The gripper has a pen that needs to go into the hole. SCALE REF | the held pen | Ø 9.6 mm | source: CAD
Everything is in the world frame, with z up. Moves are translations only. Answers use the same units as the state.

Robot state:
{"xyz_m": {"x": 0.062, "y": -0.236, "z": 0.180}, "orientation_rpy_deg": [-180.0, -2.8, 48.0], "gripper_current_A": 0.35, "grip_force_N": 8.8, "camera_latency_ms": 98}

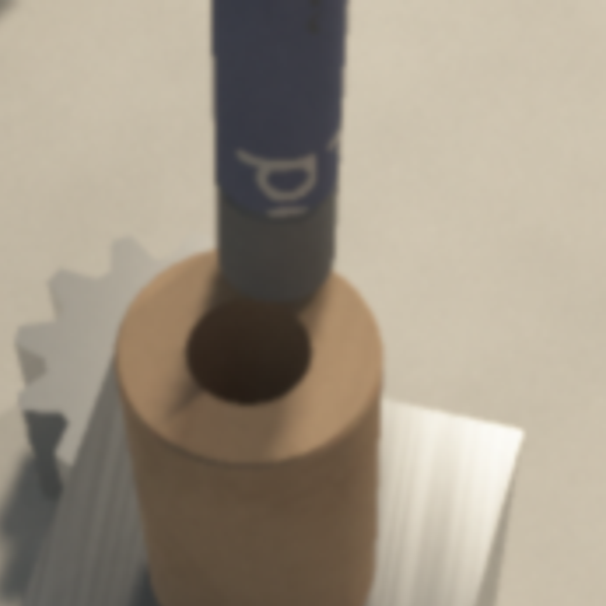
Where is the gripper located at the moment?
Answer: {"x": 0.062, "y": -0.236, "z": 0.180}
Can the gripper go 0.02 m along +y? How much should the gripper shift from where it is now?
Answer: {"x": 0.000, "y": 0.020, "z": 0.000}
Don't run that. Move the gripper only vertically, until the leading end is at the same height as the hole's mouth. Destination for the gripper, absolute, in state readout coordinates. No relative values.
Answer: {"x": 0.062, "y": -0.236, "z": 0.180}
